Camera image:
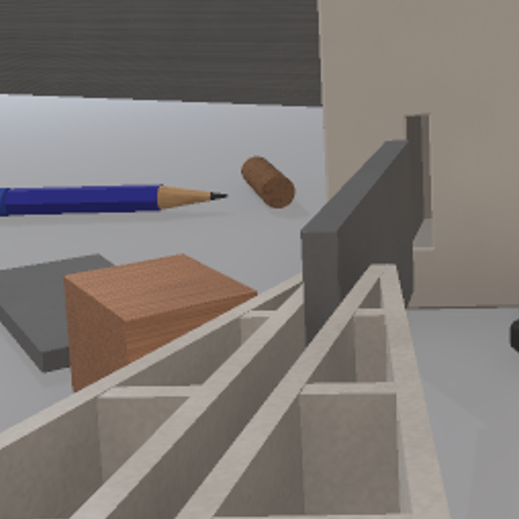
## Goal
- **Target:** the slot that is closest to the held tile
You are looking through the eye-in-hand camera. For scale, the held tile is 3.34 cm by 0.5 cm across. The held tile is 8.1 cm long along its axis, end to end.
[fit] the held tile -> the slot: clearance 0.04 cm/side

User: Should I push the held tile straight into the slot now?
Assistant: Yes. It's lined up and straight, so push it straight in.
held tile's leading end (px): (400, 215)
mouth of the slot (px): (419, 182)
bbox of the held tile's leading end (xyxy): [386, 140, 414, 289]
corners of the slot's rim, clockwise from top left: (405, 116), (428, 116), (432, 247), (410, 248)
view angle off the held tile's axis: 15°

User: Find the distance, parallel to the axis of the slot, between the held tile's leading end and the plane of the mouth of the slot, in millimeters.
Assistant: Can't tell exactly from nearly end-on: probably 24 to 50 mm. A side view would help.
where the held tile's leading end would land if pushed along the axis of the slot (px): (419, 183)
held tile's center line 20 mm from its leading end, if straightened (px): (386, 238)
